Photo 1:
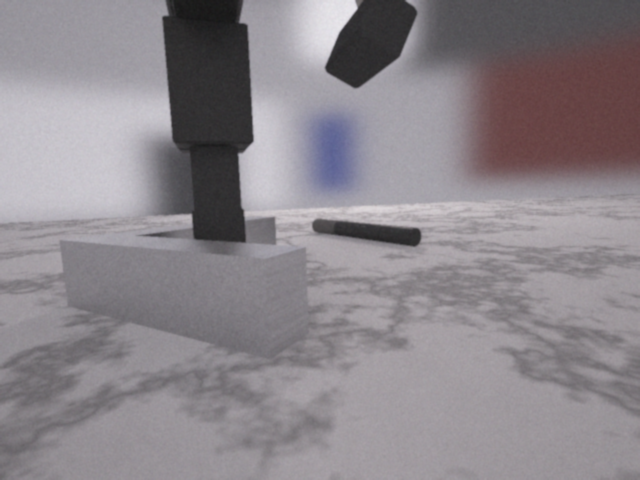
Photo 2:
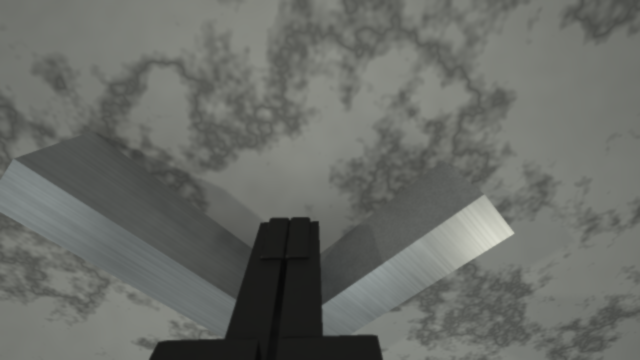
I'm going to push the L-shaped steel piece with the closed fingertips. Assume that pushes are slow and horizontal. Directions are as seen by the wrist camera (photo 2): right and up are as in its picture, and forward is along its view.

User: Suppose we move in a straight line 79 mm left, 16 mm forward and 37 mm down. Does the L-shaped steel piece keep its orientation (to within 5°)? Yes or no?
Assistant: No

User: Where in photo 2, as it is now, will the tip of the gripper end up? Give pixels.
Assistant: [124, 314]
